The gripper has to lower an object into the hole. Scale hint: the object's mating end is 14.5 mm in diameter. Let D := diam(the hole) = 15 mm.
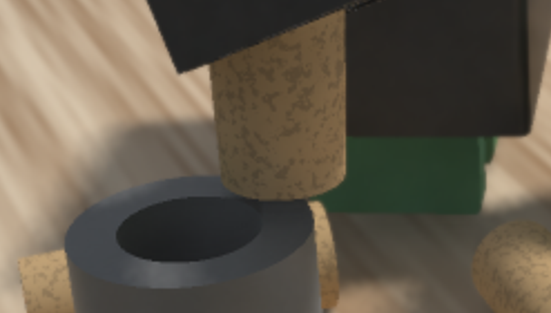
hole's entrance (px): (189, 228)
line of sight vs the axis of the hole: 64 degrees
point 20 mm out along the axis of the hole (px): (167, 42)
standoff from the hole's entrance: 2 mm
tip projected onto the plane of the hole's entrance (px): (284, 189)
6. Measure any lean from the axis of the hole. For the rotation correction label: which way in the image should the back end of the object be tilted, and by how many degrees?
Left, 2°
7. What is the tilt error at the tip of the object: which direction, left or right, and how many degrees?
Left, 2°
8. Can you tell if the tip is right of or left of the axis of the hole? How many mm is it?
10 mm right
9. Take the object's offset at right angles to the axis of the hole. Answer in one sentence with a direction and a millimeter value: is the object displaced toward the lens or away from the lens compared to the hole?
It is displaced 7 mm away from the lens.
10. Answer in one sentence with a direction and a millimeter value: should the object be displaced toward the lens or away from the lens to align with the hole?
It should be displaced 7 mm toward the lens.
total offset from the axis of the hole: 12 mm
